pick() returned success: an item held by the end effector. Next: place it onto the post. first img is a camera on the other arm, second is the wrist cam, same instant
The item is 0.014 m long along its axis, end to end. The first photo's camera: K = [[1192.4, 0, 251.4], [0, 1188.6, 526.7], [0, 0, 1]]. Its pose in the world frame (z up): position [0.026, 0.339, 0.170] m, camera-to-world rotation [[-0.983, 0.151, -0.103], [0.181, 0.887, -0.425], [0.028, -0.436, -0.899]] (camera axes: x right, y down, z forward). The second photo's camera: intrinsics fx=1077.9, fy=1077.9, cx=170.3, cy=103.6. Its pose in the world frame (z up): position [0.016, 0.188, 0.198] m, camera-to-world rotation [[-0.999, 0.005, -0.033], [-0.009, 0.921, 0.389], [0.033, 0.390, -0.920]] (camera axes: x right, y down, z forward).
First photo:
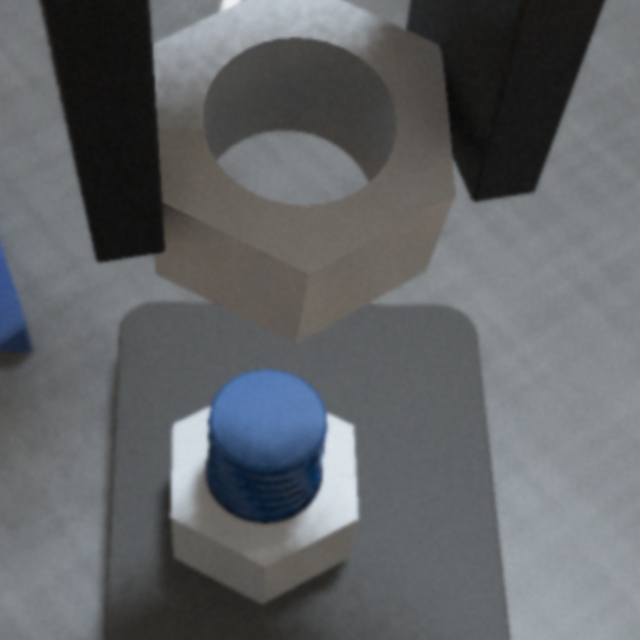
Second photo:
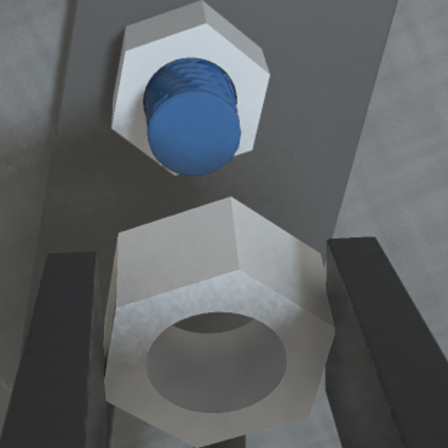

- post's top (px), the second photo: (194, 135)
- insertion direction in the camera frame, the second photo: [-0.03, -0.39, 0.92]
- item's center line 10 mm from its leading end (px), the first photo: (296, 144)
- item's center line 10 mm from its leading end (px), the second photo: (214, 342)
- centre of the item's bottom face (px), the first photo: (287, 205)
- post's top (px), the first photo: (268, 417)
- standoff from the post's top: 42.6 mm

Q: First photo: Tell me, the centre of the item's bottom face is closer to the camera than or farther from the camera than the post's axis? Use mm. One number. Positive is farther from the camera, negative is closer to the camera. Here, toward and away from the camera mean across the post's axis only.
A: -1.8

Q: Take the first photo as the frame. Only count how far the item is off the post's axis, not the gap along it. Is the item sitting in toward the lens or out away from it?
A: in
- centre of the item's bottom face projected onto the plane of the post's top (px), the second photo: (193, 145)
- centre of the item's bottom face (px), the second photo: (210, 286)
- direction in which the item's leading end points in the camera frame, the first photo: [-0.05, 0.28, 0.96]

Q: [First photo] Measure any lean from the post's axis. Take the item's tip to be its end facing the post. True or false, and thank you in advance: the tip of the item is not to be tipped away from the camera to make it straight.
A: True

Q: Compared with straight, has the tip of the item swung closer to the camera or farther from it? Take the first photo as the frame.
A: farther
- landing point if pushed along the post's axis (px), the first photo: (269, 430)
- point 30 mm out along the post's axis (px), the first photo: (279, 272)
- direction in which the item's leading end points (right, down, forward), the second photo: [-0.02, -0.53, 0.84]

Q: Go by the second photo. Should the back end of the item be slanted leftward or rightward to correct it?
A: It should be slanted rightward.

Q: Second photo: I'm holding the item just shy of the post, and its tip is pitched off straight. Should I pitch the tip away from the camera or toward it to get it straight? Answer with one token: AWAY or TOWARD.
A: AWAY
